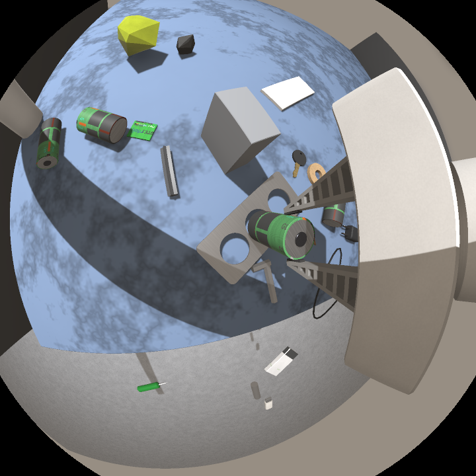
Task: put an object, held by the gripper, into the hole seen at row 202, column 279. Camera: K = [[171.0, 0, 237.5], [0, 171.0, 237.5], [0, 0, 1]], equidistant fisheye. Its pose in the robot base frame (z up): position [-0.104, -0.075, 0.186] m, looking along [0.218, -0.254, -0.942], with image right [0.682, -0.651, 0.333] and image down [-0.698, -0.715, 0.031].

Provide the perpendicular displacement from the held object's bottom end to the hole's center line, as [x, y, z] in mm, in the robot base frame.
[41.9, 1.0, 0.0]
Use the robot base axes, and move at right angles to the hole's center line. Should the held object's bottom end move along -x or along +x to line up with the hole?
+x
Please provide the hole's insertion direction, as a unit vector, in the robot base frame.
[0.00, 0.00, -1.00]
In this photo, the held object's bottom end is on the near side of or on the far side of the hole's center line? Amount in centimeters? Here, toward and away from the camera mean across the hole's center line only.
Near side, 3.5 cm
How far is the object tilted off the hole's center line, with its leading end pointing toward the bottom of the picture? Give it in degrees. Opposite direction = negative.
-11
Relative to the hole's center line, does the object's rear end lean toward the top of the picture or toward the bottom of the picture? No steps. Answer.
Down
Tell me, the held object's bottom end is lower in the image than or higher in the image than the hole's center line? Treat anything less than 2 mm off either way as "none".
Lower
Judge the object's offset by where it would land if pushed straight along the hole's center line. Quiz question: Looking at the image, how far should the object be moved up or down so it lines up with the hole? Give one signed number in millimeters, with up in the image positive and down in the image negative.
+23 mm
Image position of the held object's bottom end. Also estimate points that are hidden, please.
[261, 226]
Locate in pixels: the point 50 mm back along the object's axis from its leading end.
[291, 236]
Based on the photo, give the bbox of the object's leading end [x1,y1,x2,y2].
[247, 210, 274, 241]
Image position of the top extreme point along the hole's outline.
[277, 188]
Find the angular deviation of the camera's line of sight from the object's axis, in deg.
31 deg
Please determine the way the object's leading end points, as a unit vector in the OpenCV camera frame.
[-0.36, -0.22, 0.91]
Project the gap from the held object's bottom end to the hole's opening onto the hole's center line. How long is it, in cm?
0.9 cm
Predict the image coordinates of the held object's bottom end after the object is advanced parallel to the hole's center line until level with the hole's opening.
[257, 226]
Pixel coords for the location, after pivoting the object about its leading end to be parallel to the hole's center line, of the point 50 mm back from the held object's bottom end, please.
[290, 224]
